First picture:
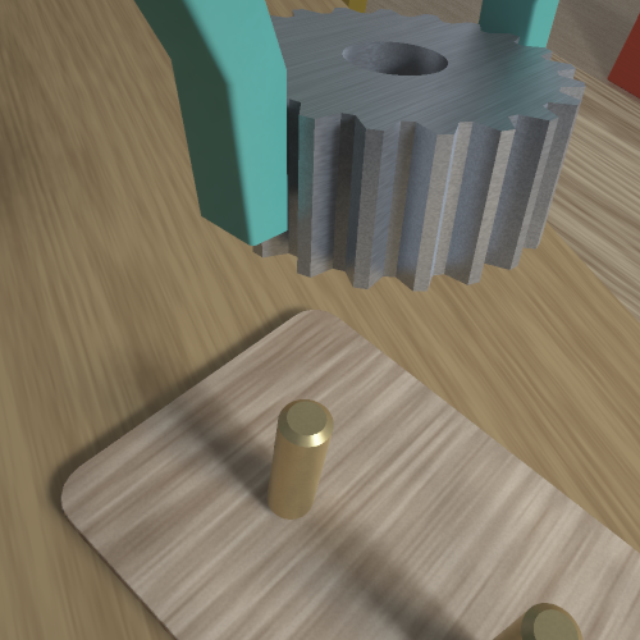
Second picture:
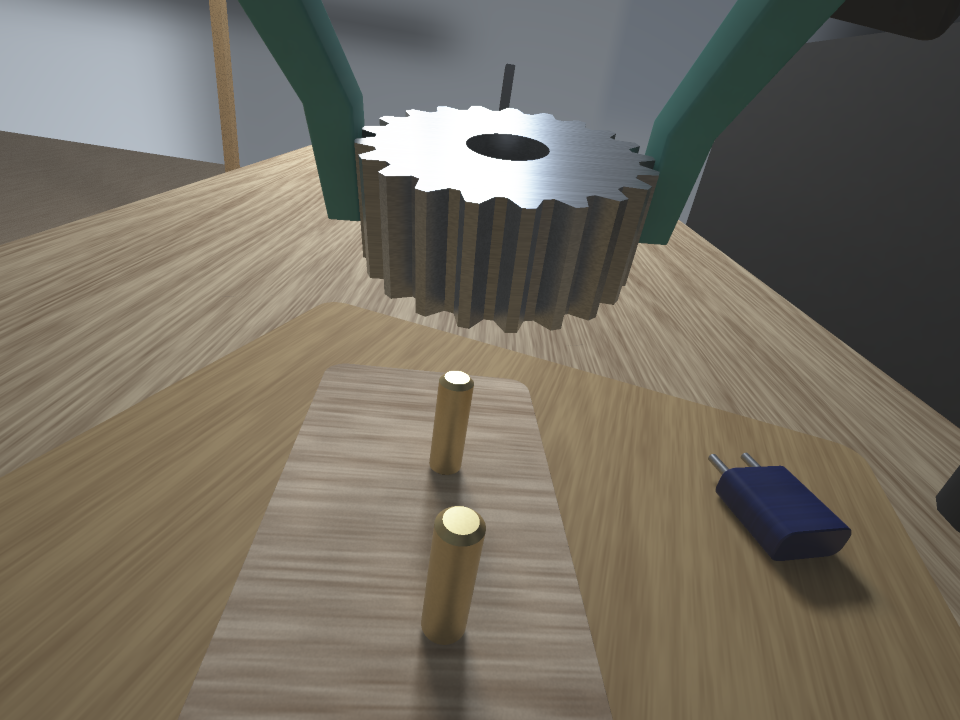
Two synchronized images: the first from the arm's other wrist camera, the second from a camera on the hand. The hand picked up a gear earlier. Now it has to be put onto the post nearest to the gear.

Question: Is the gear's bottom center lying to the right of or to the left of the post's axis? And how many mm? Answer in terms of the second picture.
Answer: 2.1 mm left

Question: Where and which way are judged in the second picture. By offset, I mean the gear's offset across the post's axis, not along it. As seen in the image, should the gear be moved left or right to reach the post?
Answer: Right

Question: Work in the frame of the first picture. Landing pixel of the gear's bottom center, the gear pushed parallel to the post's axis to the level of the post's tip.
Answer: (323, 425)

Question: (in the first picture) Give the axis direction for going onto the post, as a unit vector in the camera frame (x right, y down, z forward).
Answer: [-0.18, 0.63, 0.75]

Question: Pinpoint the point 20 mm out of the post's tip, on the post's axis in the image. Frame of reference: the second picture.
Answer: (471, 461)

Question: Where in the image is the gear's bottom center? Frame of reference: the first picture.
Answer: (381, 195)

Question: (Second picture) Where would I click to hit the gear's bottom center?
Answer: (495, 254)

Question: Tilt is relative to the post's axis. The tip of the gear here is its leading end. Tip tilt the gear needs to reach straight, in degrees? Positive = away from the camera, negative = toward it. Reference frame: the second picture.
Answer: -11°

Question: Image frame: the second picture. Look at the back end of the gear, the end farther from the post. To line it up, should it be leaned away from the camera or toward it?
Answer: Away

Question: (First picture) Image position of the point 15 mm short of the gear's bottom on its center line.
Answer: (390, 102)

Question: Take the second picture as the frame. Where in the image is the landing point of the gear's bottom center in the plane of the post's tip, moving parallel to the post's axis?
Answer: (455, 507)

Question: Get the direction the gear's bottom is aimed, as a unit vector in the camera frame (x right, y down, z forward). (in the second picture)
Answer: [-0.08, 0.76, 0.64]

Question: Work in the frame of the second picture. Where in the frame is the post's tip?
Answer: (461, 520)

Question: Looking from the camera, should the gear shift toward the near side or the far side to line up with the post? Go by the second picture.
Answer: Near side

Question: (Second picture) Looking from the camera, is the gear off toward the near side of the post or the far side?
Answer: Far side

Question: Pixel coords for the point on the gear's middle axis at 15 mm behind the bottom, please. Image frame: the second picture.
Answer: (503, 181)

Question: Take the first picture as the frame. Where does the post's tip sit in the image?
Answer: (306, 418)
